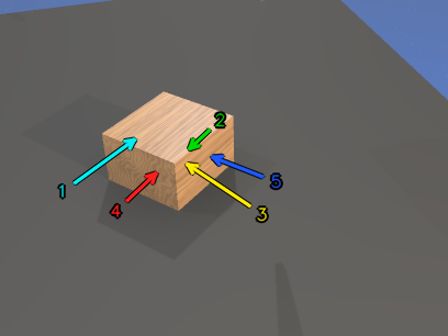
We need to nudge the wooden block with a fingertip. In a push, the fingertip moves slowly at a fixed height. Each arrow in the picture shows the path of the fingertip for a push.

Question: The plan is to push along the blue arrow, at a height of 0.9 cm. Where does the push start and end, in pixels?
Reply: From [262, 176] to [212, 157]

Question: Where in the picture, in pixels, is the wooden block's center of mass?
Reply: [170, 148]

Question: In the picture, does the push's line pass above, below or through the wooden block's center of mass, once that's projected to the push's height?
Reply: Above it

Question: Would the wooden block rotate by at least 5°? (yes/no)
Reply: yes
